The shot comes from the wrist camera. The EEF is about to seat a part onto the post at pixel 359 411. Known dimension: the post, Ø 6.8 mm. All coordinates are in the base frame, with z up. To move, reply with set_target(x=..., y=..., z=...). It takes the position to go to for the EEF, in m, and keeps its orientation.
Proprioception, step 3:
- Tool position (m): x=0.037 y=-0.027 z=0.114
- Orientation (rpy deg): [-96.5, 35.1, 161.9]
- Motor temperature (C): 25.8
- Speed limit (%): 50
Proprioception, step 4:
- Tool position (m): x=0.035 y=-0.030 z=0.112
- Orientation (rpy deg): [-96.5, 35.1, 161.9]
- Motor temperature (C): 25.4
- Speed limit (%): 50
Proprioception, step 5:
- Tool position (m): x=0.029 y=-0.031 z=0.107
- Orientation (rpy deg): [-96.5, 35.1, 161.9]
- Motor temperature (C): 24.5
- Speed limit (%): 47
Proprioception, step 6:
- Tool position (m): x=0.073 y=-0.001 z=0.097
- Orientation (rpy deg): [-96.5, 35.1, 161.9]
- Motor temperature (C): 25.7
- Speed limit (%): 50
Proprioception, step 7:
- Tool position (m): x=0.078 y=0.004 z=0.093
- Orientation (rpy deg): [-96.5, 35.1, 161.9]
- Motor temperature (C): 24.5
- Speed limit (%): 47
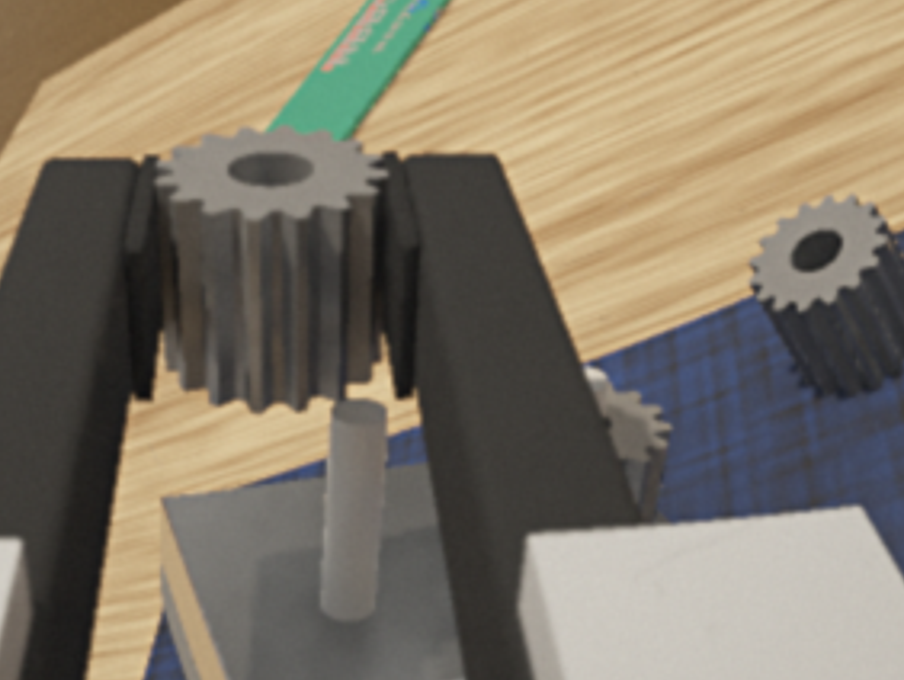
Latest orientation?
[-96.5, 35.1, 161.9]
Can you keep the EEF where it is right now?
set_target(x=0.078, y=0.004, z=0.093)
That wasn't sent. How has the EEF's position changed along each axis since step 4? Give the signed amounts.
x=0.043 y=0.034 z=-0.019
